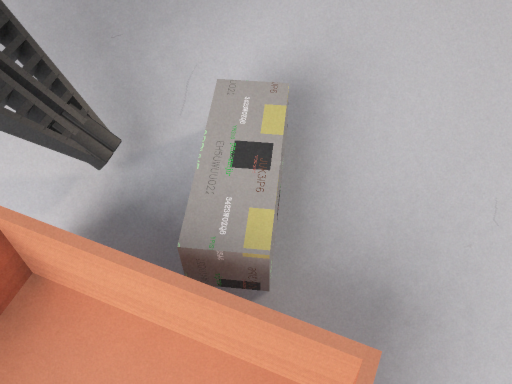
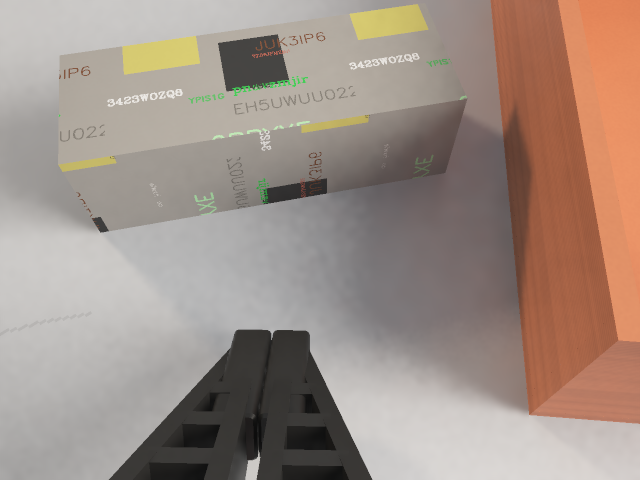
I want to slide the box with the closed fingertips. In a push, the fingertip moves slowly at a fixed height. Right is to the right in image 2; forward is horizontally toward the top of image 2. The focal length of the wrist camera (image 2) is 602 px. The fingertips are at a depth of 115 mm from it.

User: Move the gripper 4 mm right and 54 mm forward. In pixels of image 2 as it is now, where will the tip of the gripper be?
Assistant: (299, 129)

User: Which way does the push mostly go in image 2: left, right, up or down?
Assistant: up

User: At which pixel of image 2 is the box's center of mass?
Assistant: (263, 117)

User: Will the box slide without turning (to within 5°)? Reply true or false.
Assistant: false

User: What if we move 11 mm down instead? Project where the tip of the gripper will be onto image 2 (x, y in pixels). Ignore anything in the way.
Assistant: (278, 367)

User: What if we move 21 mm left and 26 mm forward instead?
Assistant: (179, 232)
